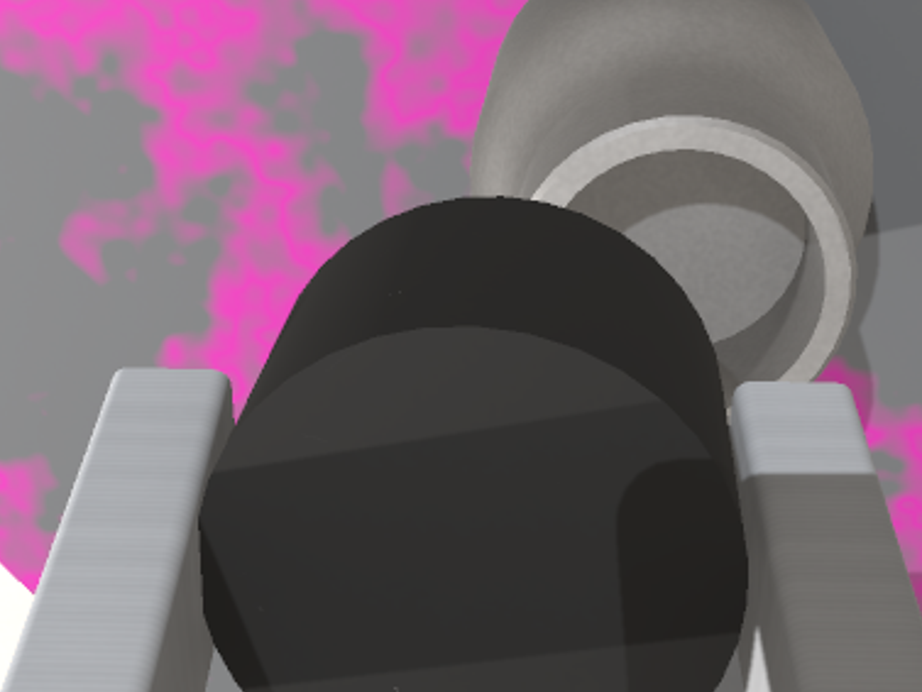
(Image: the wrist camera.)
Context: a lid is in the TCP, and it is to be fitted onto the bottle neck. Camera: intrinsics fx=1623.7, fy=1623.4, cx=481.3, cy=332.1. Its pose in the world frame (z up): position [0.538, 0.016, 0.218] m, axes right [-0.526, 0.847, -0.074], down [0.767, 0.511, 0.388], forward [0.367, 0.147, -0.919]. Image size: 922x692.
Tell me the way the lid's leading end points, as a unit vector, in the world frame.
[0.00, 0.00, -1.00]
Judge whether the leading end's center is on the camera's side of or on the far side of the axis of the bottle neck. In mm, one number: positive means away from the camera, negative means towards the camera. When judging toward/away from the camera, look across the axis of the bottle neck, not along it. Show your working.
Leading end at (494, 411), bottle neck at (680, 287)
Gap along the axis ≈ 27.8 mm
Pushed straight on, it lands at (513, 291)
Its miss has a component of 8.2 px away from the camera
Scale that way ≈ 9.33 px/mm
Offset = 8.2 / 9.33 = 0.9 mm
Final answer: 0.9
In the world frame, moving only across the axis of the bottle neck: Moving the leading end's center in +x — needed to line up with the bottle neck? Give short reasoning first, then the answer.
Move right ≈ 16.7 mm, along [-0.53, 0.85, 0.00]
Move away from the camera ≈ -0.9 mm, along [0.85, 0.53, 0.00]
x: 16.7 × -0.53 + -0.9 × 0.85 = -9.6 mm
Final answer: no
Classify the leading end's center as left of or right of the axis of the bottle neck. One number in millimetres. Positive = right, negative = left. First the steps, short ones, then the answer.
Leading end at (494, 411), bottle neck at (680, 287)
Gap along the axis ≈ 27.8 mm
Pushed straight on, it lands at (513, 291)
Its miss has a component of 167.2 px left
Scale that way ≈ 10.03 px/mm
Offset = 167.2 / 10.03 = 16.7 mm
Final answer: -16.7
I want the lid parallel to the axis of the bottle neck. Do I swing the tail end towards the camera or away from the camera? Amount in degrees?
0°
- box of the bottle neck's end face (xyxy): [514, 125, 850, 436]
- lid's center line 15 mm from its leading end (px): (481, 496)
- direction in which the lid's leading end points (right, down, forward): [0.07, -0.39, 0.92]
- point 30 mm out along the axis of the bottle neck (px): (694, 418)
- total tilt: 0°
